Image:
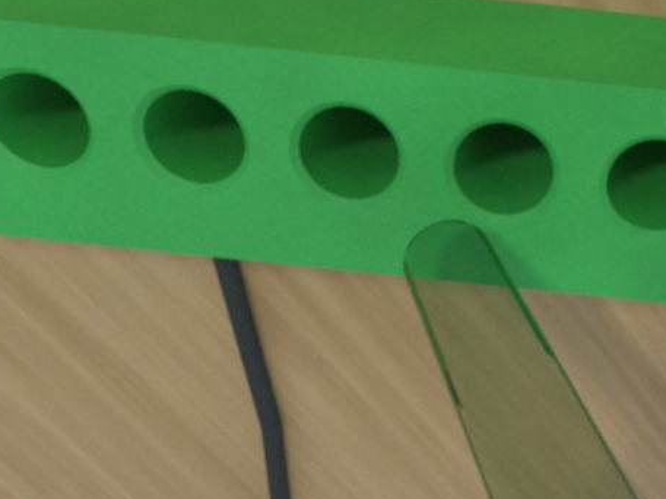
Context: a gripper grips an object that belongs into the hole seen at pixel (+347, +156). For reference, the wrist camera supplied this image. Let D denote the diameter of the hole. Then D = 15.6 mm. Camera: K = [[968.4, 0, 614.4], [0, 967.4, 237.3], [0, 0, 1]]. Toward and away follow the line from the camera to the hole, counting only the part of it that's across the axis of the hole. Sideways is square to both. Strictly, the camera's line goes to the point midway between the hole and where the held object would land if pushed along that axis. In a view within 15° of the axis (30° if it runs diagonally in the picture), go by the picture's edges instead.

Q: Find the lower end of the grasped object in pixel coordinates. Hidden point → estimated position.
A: [447, 258]

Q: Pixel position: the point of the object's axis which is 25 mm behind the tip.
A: [488, 345]

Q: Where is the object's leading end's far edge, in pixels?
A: [431, 292]

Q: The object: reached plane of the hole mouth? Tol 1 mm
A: no

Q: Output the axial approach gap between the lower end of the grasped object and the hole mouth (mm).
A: 12

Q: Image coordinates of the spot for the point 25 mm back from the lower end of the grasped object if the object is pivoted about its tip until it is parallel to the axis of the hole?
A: [410, 354]

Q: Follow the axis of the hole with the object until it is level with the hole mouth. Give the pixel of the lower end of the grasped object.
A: [460, 222]

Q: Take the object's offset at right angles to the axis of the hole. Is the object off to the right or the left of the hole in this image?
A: The right

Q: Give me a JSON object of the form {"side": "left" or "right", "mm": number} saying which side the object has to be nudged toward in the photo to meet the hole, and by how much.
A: {"side": "left", "mm": 20}

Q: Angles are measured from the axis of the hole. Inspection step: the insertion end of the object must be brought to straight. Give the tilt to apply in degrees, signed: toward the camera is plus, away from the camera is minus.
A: 12.4°

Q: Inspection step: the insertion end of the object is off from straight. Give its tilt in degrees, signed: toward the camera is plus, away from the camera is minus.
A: -12.4°

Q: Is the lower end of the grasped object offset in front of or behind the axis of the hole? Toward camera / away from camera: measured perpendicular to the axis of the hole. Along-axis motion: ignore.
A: behind

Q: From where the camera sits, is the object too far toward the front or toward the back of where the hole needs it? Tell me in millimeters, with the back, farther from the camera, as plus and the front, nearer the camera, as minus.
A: +1 mm

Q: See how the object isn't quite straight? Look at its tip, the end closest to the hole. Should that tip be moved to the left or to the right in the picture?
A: Right

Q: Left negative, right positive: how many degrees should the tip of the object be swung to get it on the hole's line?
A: 18.9°
